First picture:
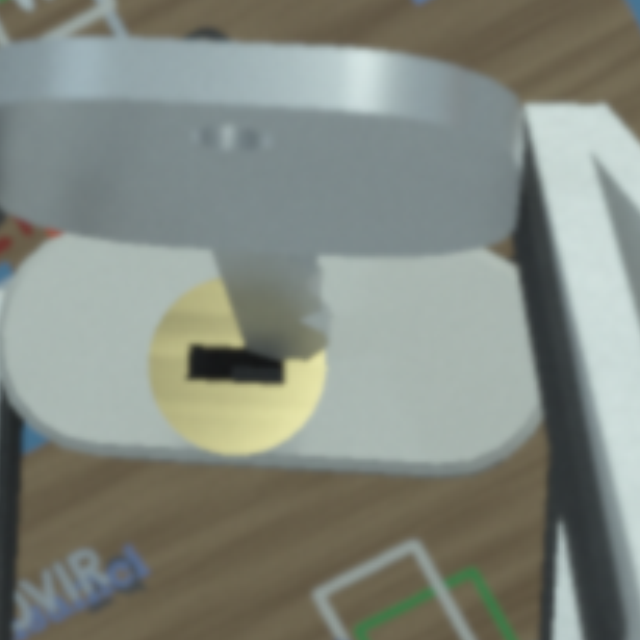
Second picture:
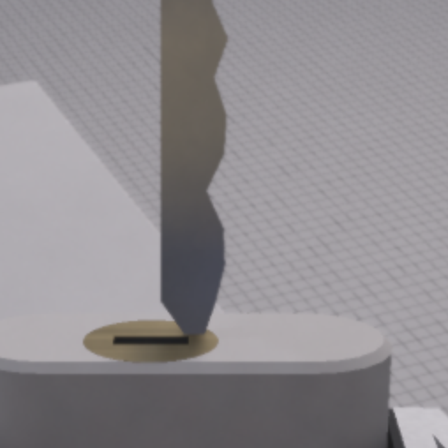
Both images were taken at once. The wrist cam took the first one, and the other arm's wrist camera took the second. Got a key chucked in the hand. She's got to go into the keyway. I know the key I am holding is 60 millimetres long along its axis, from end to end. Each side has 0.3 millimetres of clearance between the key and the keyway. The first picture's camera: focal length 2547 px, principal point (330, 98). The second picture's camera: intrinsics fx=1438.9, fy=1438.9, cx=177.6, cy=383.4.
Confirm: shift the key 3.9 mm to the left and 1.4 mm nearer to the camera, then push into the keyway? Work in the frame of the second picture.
Not yet. Tilt the key's tail end 9° nearer to the camera, pivoting on its leading end. Then make that move, and slide it straight in.
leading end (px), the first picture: (294, 346)
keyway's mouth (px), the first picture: (236, 364)
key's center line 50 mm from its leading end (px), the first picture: (240, 135)
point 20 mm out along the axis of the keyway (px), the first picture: (206, 348)
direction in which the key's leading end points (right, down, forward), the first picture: [0.04, 0.30, 0.95]
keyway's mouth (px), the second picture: (150, 340)
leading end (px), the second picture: (194, 332)
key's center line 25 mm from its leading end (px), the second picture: (196, 49)
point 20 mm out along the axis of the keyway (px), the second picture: (149, 117)
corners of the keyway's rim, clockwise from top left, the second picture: (113, 336), (188, 336), (188, 345), (112, 345)
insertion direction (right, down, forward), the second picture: [0.00, 0.94, 0.34]
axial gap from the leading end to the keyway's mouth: 0.3 mm
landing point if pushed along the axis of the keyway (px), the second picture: (194, 335)
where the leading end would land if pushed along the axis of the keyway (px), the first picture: (295, 347)
